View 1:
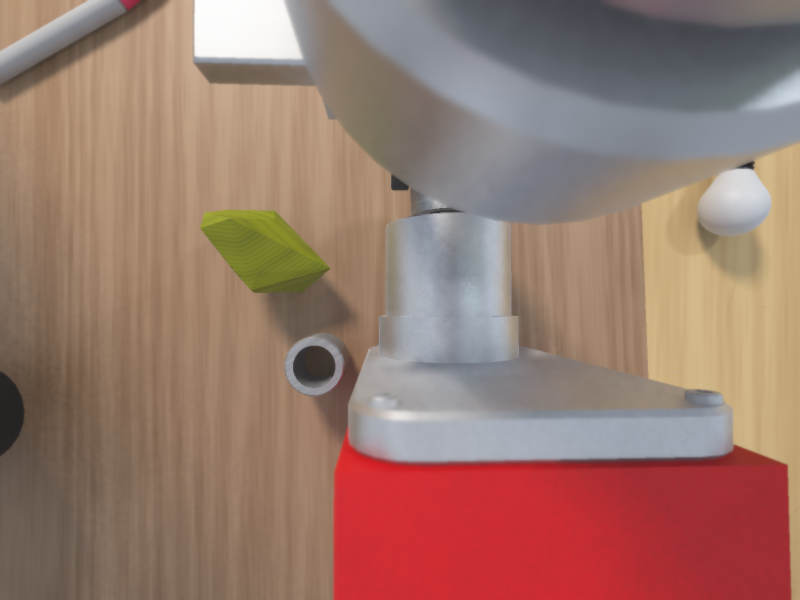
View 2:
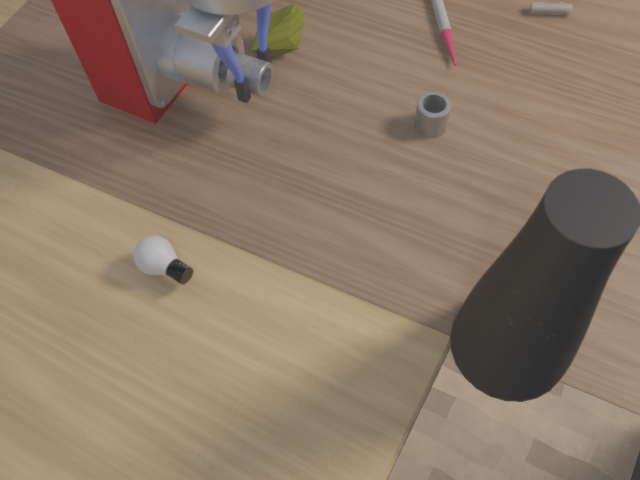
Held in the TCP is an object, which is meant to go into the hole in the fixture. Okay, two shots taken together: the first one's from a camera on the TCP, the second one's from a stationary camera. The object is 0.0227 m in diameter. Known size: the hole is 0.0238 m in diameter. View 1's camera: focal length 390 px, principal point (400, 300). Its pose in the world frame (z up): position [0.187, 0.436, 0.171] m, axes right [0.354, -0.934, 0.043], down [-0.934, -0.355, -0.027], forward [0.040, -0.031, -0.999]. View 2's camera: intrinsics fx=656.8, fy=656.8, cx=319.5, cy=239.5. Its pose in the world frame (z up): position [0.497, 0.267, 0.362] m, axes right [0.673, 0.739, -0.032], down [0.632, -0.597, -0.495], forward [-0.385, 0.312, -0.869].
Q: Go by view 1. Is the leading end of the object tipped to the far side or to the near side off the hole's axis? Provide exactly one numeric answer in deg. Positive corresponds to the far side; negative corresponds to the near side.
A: 1.3

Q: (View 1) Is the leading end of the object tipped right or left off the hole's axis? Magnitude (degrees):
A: 1.6° right

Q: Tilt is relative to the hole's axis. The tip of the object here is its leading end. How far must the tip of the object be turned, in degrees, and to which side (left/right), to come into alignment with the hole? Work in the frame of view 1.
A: 1.6 degrees, left

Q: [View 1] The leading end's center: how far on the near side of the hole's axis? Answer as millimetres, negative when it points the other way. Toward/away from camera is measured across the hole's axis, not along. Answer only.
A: -3.0

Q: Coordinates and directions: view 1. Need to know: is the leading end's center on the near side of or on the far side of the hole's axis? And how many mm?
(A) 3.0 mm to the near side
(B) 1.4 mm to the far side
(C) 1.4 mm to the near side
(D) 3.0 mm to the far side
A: D
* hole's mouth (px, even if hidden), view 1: (446, 227)
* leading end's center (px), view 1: (445, 215)
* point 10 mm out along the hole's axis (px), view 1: (446, 196)
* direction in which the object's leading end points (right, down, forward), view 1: [0.03, 1.00, -0.01]
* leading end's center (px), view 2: (235, 70)
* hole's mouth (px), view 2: (229, 64)
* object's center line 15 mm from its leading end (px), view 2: (255, 76)
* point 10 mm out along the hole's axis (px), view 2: (242, 69)
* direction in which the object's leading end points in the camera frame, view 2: [-0.90, -0.35, 0.25]
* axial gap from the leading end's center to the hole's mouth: 4.5 mm
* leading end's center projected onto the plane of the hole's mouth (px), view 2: (229, 68)
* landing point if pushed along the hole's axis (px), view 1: (445, 229)

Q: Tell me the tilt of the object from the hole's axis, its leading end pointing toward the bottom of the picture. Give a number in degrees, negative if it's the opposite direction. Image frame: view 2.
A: 2.0

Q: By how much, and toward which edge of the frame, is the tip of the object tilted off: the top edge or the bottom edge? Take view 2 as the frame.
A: 2.0° toward the bottom edge
